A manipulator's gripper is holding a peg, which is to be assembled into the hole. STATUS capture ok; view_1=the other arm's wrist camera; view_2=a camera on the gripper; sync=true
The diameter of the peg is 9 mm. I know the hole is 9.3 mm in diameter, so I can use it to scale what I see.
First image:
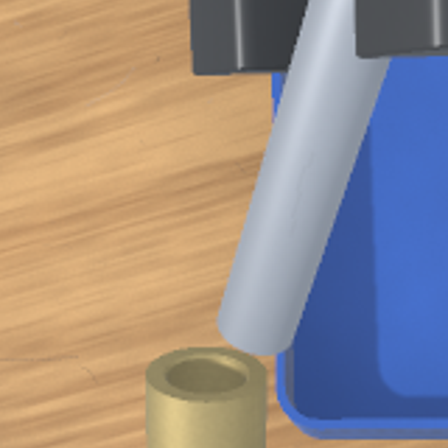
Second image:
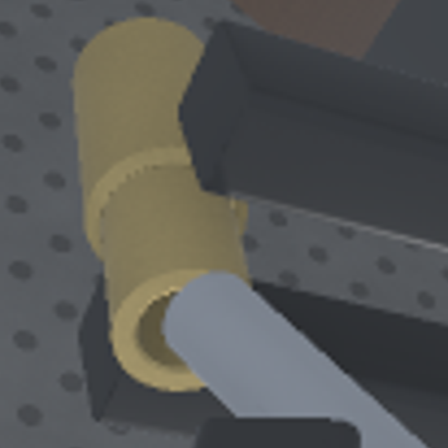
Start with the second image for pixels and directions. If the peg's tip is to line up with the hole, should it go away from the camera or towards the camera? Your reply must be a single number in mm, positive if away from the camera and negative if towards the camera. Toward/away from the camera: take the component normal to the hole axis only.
+5.1
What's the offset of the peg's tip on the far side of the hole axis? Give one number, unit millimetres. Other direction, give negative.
-5.1
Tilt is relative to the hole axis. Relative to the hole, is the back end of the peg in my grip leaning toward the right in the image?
Yes
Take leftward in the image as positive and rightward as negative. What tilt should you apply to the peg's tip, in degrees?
-21°
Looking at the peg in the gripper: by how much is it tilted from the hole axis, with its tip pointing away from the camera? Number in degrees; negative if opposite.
+1
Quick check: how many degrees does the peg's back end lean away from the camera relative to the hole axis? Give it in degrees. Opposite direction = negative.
-1
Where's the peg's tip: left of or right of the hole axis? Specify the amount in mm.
2.2 mm right
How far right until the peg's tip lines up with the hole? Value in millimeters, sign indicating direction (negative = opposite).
-2.2
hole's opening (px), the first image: (206, 373)
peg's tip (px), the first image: (255, 327)
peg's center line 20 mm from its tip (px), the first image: (299, 188)
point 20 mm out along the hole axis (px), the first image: (207, 208)
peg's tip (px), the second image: (207, 315)
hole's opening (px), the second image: (186, 331)
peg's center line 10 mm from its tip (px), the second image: (259, 365)
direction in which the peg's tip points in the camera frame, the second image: [-0.58, -0.35, 0.74]
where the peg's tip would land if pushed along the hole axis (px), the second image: (201, 283)
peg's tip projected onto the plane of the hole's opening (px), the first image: (254, 370)
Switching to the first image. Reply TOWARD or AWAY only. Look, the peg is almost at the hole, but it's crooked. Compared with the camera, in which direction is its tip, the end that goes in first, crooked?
AWAY
